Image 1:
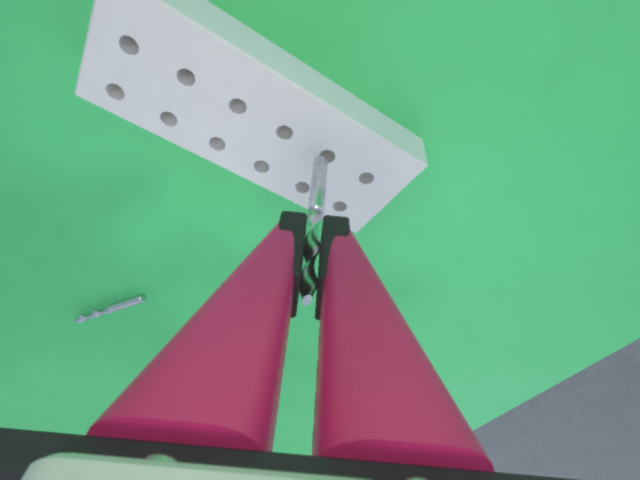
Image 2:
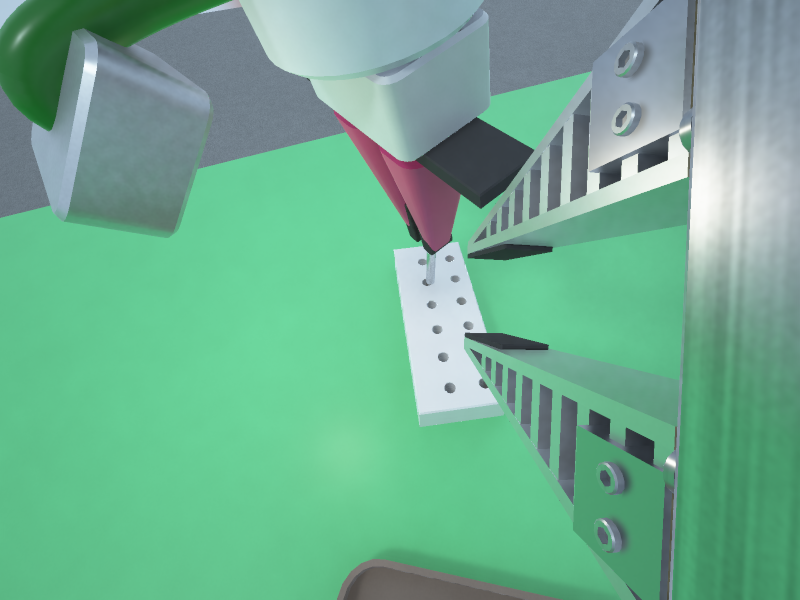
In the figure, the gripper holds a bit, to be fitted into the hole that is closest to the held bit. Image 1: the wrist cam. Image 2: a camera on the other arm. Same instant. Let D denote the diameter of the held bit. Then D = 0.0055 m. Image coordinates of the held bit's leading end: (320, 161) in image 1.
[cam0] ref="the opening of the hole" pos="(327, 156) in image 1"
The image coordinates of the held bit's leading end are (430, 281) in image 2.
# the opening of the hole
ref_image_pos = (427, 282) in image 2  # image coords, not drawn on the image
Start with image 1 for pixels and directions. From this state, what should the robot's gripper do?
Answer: Shift the bit 2 mm to the right and 1 mm nearer to the camera. Then push it straight in.
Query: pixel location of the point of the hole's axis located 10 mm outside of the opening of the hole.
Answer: (326, 173)
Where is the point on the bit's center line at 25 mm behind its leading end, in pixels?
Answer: (316, 205)
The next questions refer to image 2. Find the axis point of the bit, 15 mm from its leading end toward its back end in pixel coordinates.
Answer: (430, 266)
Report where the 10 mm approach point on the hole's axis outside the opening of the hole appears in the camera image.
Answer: (427, 271)
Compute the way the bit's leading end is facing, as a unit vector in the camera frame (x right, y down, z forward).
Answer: [0.04, 0.60, 0.80]
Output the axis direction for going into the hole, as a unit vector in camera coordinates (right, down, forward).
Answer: [0.05, 0.62, 0.79]
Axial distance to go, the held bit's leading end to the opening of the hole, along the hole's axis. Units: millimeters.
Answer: 2 mm
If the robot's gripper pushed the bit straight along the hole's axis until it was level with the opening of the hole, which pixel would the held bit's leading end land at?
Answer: (430, 283)
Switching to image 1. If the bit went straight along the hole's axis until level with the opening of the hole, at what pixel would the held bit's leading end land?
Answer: (321, 158)
